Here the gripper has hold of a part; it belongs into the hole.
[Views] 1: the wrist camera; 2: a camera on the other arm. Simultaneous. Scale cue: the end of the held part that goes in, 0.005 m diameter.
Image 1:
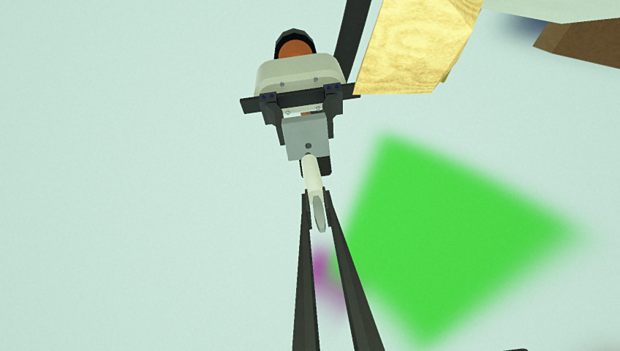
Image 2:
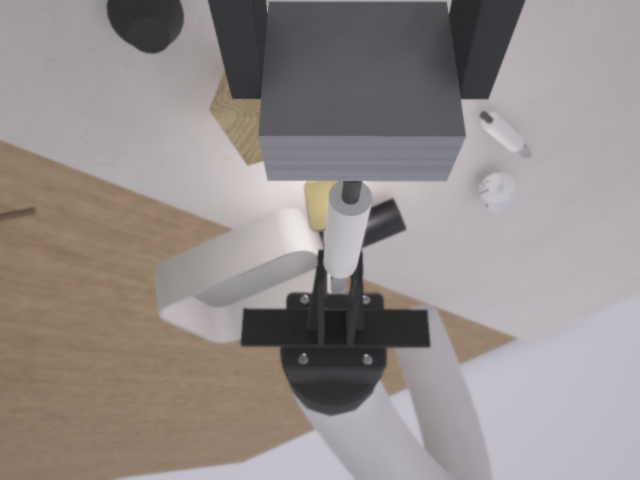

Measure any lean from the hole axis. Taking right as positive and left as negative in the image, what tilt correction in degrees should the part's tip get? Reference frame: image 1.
2°
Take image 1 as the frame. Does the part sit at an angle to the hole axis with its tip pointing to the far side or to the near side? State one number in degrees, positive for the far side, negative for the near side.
-1
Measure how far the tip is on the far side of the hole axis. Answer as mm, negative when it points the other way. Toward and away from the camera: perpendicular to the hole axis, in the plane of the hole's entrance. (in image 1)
0
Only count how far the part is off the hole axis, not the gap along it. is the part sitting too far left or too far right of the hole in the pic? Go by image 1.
too far left
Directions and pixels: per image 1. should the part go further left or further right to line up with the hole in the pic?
further right
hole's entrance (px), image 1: [308, 145]
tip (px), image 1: [307, 154]
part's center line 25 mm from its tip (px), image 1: [310, 171]
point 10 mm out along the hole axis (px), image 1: [309, 151]
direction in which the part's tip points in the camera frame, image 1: [-0.10, -0.54, 0.83]
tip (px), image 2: [353, 175]
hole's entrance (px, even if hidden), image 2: [351, 134]
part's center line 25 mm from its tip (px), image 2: [346, 221]
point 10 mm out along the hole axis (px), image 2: [349, 160]
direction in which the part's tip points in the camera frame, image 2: [0.03, -0.44, -0.90]
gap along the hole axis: 17 mm
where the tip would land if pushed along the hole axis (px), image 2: [358, 132]
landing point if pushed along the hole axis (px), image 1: [306, 145]
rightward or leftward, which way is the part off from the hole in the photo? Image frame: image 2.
rightward
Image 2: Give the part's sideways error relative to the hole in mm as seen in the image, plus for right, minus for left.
+1 mm
